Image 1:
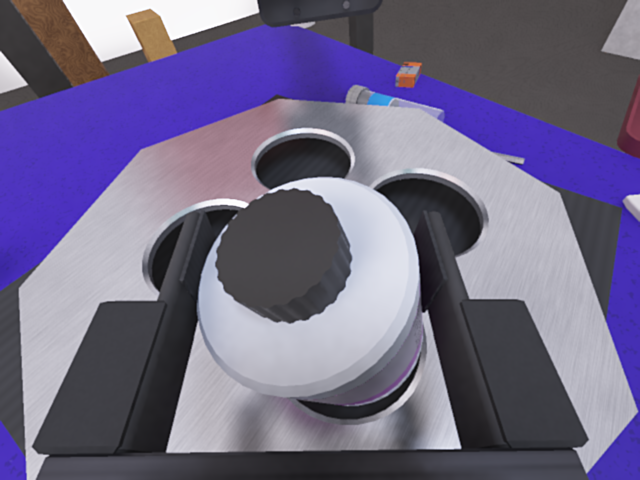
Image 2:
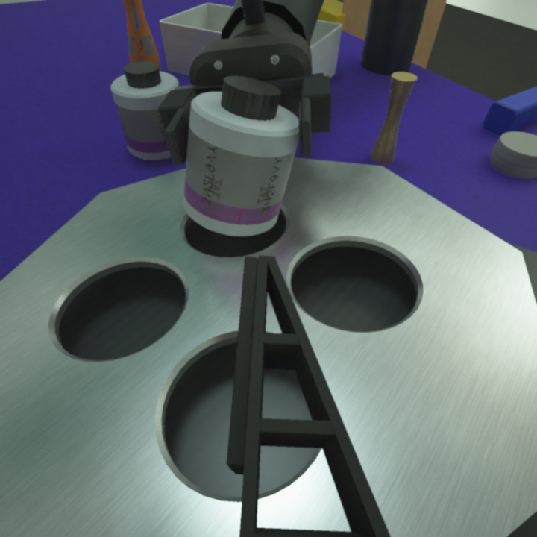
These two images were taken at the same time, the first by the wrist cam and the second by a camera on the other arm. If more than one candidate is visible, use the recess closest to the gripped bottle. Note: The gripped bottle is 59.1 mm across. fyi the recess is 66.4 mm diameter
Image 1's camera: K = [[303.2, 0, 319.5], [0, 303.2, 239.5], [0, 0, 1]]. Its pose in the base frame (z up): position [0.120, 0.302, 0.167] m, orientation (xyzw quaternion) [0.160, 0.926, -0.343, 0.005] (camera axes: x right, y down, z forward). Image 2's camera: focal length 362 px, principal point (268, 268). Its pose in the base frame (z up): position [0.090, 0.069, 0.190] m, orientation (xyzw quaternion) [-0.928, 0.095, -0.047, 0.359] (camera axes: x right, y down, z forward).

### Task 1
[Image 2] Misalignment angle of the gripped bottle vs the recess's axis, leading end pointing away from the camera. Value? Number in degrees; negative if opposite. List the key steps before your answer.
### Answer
If it were straight, the gripped bottle would be seen about 56° from end-on
It's seen about 59° from end-on
Its tail end leans 59 - 56 = 3° farther from the camera, so its leading end points closer to the camera
Final answer: -3

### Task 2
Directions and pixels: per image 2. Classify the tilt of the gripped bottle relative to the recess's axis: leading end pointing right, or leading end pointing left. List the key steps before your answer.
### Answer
Leading end at (230, 210)
50 mm back along its center line: (244, 132)
If it were straight, that would be at (219, 133)
The difference has a component of 25.5 px right
At about 1.85 px/mm, that's 25.5 / 1.85 = 13.8 mm
Its tail end leans asin(13.8 / 50) = 16° that way, so its leading end points left
Final answer: Left
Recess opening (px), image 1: (344, 332)
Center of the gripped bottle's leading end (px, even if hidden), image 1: (348, 325)
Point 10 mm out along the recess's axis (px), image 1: (345, 323)
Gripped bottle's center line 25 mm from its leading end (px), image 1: (333, 308)
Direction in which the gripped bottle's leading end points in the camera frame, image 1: [0.30, 0.48, 0.82]
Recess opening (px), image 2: (234, 220)
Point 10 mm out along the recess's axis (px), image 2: (233, 207)
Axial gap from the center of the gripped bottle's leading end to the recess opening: 7.8 mm
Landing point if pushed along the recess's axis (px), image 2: (232, 220)
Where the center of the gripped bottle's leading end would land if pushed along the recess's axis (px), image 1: (348, 332)
